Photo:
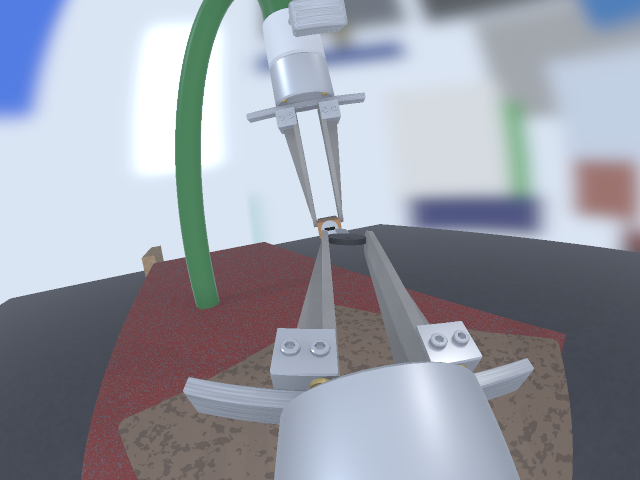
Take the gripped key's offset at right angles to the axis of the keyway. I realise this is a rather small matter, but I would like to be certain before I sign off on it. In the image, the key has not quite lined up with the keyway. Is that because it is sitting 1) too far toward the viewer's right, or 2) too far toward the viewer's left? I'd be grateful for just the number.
1
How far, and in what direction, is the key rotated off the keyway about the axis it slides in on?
12 degrees clockwise
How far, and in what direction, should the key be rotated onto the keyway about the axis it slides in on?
12 degrees counterclockwise
